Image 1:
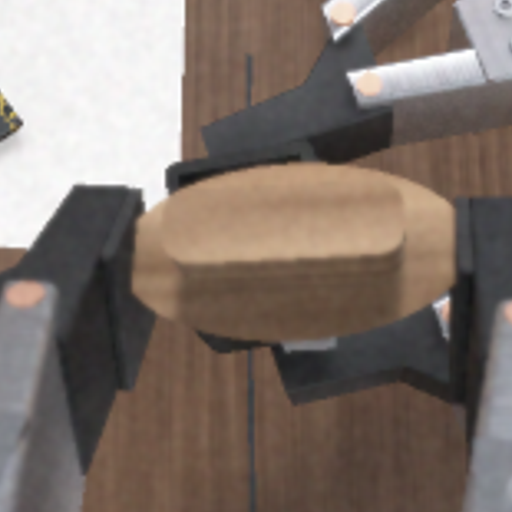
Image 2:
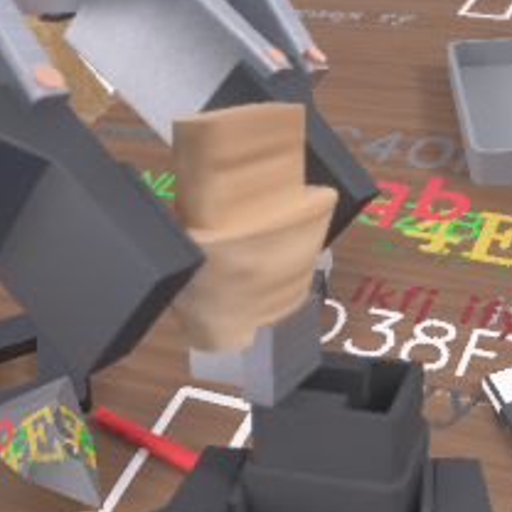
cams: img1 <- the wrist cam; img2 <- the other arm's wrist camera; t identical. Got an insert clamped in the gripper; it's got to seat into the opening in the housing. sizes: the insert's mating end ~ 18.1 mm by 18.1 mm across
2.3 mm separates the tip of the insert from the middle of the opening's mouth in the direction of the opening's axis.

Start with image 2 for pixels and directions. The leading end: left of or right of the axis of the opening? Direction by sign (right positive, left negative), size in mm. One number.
-15.4
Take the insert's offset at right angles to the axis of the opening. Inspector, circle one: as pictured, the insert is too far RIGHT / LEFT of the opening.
Left
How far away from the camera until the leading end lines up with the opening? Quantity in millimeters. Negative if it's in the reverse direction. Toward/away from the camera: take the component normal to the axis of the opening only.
+3.3
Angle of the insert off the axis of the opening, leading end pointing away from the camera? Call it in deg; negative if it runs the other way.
-1
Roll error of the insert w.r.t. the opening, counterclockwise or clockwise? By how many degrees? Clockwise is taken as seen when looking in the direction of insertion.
7° clockwise
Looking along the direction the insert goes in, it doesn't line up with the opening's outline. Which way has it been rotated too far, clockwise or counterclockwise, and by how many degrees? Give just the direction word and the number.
clockwise 7
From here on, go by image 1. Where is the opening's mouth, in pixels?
(247, 224)
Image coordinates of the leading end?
(308, 293)
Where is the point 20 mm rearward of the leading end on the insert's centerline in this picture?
(298, 265)
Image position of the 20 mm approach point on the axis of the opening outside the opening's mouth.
(231, 187)
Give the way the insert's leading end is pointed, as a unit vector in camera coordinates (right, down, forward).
[0.02, 0.33, 0.95]
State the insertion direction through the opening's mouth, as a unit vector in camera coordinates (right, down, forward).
[0.01, 0.33, 0.94]
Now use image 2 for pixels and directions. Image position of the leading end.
(249, 378)
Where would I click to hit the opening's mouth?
(341, 381)
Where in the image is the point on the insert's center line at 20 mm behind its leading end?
(245, 260)
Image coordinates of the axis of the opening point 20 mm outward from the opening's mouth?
(342, 267)
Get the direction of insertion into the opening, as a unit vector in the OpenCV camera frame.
[-0.03, 0.90, 0.43]
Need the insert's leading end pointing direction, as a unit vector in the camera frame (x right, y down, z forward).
[-0.03, 0.91, 0.42]
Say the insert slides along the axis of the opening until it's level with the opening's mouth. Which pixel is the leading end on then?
(250, 391)
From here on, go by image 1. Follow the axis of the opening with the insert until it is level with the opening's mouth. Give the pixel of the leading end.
(309, 296)
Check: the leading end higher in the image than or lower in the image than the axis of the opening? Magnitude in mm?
11.9 mm lower
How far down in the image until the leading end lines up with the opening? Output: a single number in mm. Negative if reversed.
-11.9
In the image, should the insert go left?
Yes
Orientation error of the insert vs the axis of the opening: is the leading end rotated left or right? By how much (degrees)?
1° right
